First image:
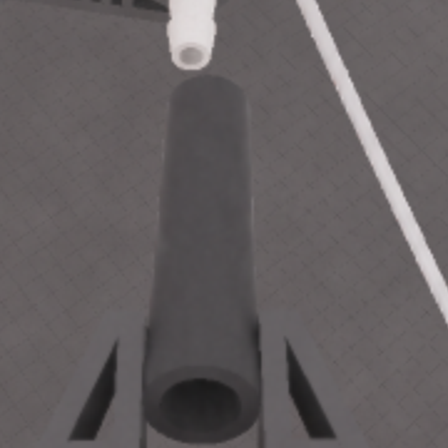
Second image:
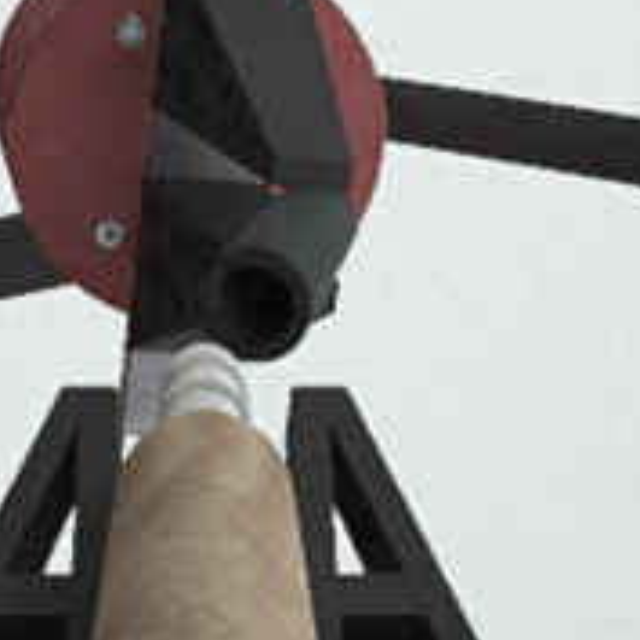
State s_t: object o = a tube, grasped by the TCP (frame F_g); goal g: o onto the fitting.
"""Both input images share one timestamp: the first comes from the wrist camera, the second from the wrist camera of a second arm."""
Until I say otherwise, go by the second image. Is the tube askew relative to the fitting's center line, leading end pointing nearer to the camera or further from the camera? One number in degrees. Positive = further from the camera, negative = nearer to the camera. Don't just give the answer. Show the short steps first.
Leading end at (253, 305)
30 mm back along its center line: (294, 248)
If it were straight, that would be at (244, 239)
The difference has a component of 11.7 px further from the camera
At about 8.43 px/mm, that's 11.7 / 8.43 = 1.4 mm
Its tail end leans asin(1.4 / 30) = 3° that way, so its leading end points nearer to the camera
Answer: -3
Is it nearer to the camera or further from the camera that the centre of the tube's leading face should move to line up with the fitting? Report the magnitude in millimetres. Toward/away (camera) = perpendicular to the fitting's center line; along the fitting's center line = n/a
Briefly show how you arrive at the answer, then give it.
The second image: leading end at (253, 305), fitting at (204, 376)
The first image: leading end at (208, 108), fitting at (191, 56)
Let g be the gap along the axis, d the offset away from the second image's camera, and s the offset to the right in the second image
s ≈ 4.9 mm
In the second image it looks 6.6 mm out along the axis: 0.3 g - 0.95 d + 0.06 s = 6.6
In the first image it looks 7.2 mm out along the axis: 0.69 g - 0.11 d - 0.72 s = 7.2
Solving: g = 15.3 mm, d = -1.8 mm
Answer: further, 1.8 mm
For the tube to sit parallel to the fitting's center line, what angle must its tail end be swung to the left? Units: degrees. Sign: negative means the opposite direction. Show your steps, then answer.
Leading end at (253, 305)
30 mm back along its center line: (294, 248)
If it were straight, that would be at (244, 239)
The difference has a component of 49.1 px to the right
At about 8.52 px/mm, that's 49.1 / 8.52 = 5.8 mm
Its tail end leans asin(5.8 / 30) = 11° that way, so its leading end points to the left
Answer: 11
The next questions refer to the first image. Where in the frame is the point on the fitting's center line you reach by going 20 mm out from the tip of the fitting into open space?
(188, 156)
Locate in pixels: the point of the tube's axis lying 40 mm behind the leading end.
(202, 328)
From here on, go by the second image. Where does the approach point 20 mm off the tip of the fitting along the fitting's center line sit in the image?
(204, 314)
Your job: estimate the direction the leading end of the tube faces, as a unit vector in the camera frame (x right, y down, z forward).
[-0.19, 0.02, -0.98]
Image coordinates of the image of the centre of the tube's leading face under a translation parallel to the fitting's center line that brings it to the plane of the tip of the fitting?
(259, 351)
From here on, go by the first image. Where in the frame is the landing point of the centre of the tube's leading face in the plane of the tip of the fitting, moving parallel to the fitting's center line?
(208, 34)
